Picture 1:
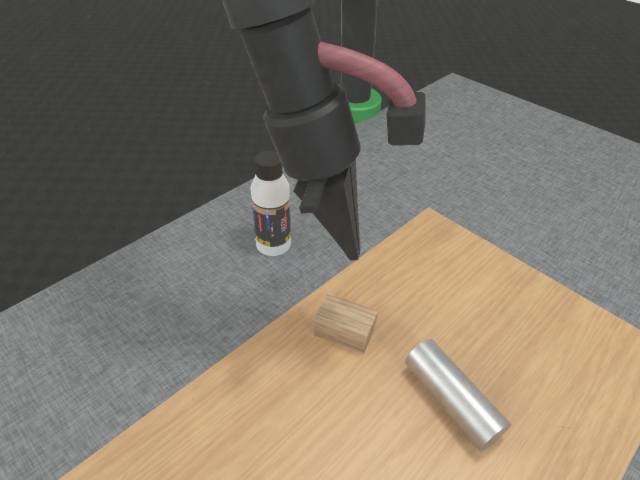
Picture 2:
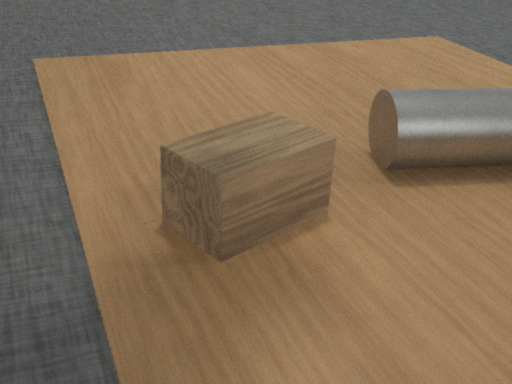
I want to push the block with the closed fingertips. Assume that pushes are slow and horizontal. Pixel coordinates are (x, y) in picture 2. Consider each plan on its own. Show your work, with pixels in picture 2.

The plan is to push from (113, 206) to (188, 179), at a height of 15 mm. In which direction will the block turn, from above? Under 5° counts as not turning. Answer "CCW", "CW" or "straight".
Center of mass: (249, 180)
Looking along the push, its line passes 13 mm left of the center of mass.
Pushing on the left turns it clockwise.
Answer: CW

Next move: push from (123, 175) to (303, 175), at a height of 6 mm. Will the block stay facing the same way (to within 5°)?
Center of mass: (249, 180)
Looking along the push, its line passes 21 mm left of the center of mass.
Pushing on the left turns it clockwise.
Answer: No.

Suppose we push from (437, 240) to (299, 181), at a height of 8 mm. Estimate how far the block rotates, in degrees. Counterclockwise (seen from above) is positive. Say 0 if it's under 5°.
Center of mass: (249, 180)
Looking along the push, its line passes 25 mm right of the center of mass.
Pushing on the right turns it counterclockwise.
Answer: 33

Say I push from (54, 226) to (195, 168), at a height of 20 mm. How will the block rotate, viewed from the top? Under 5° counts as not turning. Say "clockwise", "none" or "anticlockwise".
Center of mass: (249, 180)
Looking along the push, its line passes 12 mm left of the center of mass.
Pushing on the left turns it clockwise.
Answer: clockwise
